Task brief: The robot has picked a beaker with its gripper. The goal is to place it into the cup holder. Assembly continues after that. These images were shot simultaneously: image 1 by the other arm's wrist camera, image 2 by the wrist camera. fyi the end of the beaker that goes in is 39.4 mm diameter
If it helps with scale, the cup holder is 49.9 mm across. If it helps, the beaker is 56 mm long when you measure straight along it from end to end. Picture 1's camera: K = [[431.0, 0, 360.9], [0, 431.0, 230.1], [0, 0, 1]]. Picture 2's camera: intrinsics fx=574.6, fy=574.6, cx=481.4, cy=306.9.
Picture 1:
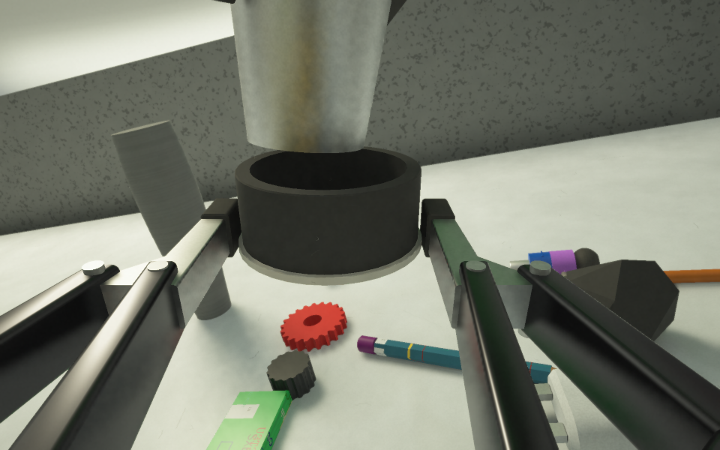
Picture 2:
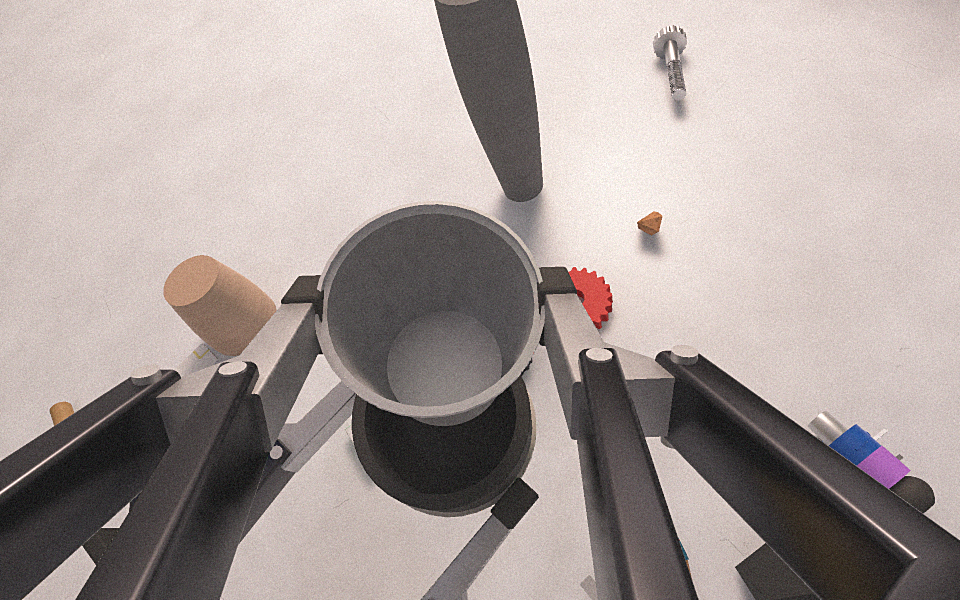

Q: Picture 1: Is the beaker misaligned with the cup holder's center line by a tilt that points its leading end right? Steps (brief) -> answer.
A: Leading end at (306, 142)
30 mm back along its center line: (309, 47)
If it were straight, that would be at (301, 47)
The difference has a component of 7.9 px right
At about 3.18 px/mm, that's 7.9 / 3.18 = 2.5 mm
Its back end leans asin(2.5 / 30) = 5° that way, so its leading end points left
So: No
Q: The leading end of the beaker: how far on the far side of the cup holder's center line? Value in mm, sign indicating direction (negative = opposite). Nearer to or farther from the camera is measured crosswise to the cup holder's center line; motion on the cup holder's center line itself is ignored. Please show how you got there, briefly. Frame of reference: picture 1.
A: Picture 1: leading end at (306, 142), cup holder at (329, 165)
Picture 2: leading end at (444, 365), cup holder at (439, 413)
Let g be the gap along the axis, d the offset away from picture 1's camera, and s the offset to the right in picture 1
s ≈ -7.1 mm
In picture 1 it looks 7.9 mm out along the axis: 0.96 g + 0.26 d + 0.01 s = 7.9
In picture 2 it looks 11.6 mm across the axis (right is positive): 0.98 d + 0.19 s = 11.6
Solving: g = 4.7 mm, d = 13.2 mm
So: 13.2
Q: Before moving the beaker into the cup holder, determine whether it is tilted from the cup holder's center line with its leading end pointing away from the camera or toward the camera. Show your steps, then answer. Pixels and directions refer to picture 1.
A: If it were straight, the beaker would be seen about 78° from end-on
It's seen about 81° from end-on
Its back end leans 81 - 78 = 3° away from the camera, so its leading end points toward the camera
So: Toward
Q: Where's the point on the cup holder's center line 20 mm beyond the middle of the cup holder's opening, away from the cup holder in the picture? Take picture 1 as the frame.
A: (327, 100)
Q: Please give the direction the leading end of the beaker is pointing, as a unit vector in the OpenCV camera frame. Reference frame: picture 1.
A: [-0.08, 0.94, 0.34]
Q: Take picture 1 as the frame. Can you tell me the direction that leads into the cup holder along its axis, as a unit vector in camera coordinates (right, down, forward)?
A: [0.00, 0.91, 0.41]
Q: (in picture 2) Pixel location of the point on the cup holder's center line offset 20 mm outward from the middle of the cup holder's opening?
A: (427, 400)
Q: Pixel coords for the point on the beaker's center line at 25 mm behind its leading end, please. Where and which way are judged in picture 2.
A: (439, 341)
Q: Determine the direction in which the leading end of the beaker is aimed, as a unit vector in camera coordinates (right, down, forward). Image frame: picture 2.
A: [0.00, 0.36, 0.93]
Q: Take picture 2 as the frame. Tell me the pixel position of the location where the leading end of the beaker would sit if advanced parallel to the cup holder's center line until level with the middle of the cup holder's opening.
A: (447, 369)
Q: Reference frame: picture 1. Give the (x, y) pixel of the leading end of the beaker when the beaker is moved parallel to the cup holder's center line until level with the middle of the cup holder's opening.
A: (307, 155)
